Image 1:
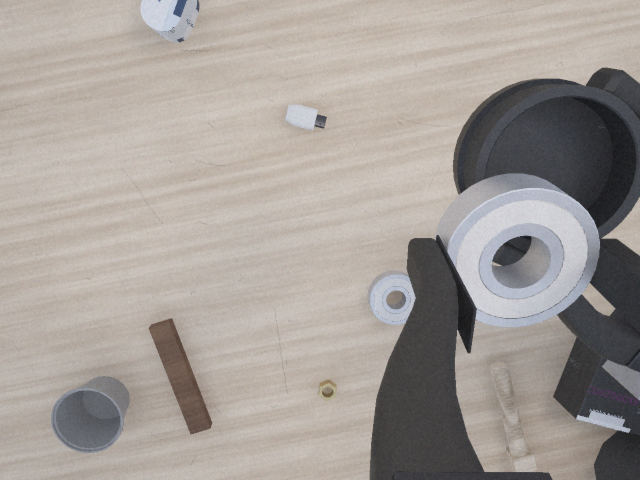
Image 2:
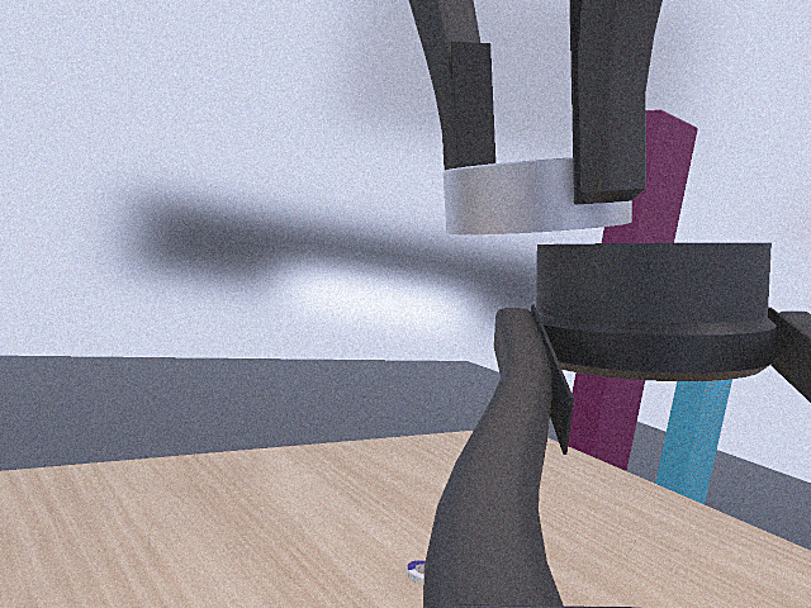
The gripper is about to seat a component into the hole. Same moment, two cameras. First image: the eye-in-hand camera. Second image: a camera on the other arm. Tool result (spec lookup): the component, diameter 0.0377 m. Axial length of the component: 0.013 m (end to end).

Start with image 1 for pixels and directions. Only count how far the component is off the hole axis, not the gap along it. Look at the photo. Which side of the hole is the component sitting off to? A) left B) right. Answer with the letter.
A
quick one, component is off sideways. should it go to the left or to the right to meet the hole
to the right
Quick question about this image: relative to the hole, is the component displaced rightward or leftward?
It's displaced leftward.
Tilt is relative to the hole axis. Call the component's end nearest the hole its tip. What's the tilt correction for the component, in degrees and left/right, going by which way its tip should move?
2° right
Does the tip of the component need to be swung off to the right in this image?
Yes.
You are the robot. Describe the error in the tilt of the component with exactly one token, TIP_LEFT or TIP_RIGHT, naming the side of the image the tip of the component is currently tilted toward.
TIP_LEFT
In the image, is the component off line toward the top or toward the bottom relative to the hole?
Toward the bottom
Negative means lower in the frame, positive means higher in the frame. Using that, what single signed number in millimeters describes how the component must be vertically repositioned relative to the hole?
+17.7 mm
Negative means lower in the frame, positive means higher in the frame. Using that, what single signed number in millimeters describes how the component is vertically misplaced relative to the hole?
-17.7 mm
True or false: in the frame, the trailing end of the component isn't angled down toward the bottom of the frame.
False
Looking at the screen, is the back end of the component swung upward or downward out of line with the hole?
downward
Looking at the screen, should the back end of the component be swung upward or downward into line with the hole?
upward
